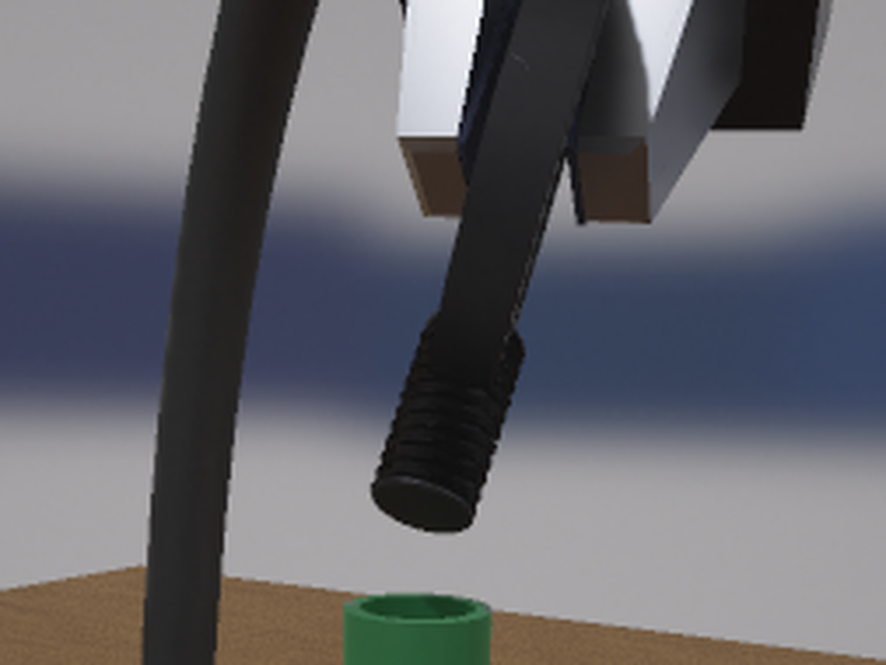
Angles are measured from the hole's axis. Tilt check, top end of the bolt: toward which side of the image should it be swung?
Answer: Left
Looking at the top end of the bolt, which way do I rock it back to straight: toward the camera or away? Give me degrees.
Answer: Toward the camera, 30°
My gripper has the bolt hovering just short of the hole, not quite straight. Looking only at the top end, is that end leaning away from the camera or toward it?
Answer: Away from the camera.
